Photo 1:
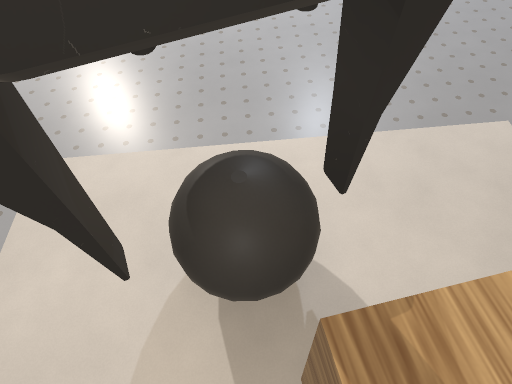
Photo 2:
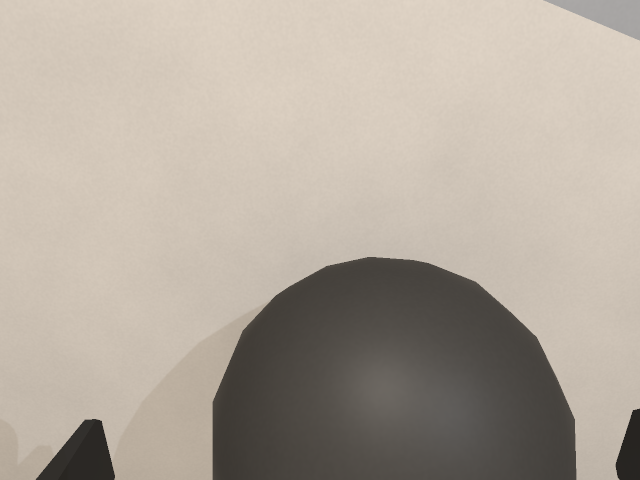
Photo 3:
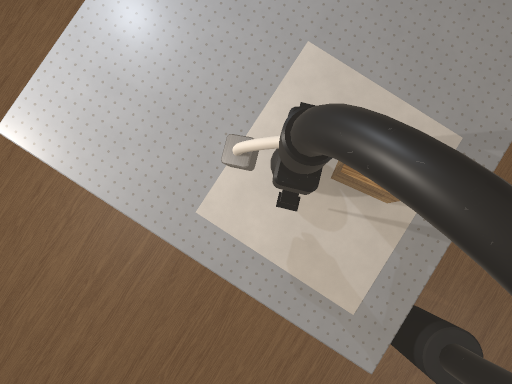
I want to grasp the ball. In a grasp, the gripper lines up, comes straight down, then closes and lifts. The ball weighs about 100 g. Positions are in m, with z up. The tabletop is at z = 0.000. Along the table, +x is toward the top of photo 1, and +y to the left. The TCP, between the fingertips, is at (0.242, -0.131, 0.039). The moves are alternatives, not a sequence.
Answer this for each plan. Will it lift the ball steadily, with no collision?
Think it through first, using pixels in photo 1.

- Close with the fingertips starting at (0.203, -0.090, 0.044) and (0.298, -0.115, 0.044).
Open fingertips: (121, 304) and (209, 127)
Their height above the table: 0.044 m
Way in: clear.
The fingers overlap it by 0.013 m from their tips.
They meet a corner or a slope.
That's too steep for friction to hold.
Answer: No.

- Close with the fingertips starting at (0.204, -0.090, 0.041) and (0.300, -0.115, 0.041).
Open fingertips: (124, 302) and (210, 128)
Their height above the table: 0.041 m
Way in: clear.
The fingers overlap it by 0.016 m from their tips.
They meet a corner or a slope.
That's too steep for friction to hold.
Answer: No.

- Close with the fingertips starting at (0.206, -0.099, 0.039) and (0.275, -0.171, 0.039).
Open fingertips: (152, 298) and (317, 162)
Their height above the table: 0.039 m
Way in: clear.
The fingers overlap it by 0.029 m from their tips.
Width at the pads: 0.067 m
Once gripped, the pads press on it about 10° from head-on.
Weight: about 100 g
Center of mass: (245, 224), 0.002 m horizontally from the middle of where it's gripped
The pads can hold that.
Answer: Yes.

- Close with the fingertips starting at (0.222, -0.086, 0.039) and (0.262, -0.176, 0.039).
Open fingertips: (126, 262) and (332, 183)
Their height above the table: 0.039 m
Way in: clear.
The fingers overlap it by 0.029 m from their tips.
Width at the pads: 0.067 m
Once gripped, the pads press on it about 10° from head-on.
Weight: about 100 g
Center of mass: (245, 224), 0.001 m horizontally from the middle of where it's gripped
The pads can hold that.
Answer: Yes.

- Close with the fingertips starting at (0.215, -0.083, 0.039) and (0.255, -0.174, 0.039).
Open fingertips: (116, 278) and (328, 195)
Their height above the table: 0.039 m
Way in: clear.
The fingers overlap it by 0.030 m from their tips.
Width at the pads: 0.067 m
Once gripped, the pads press on it about 10° from head-on.
Weight: about 100 g
Center of mass: (245, 224), 0.005 m horizontally from the middle of where it's gripped
The pads can hold that.
Answer: Yes.
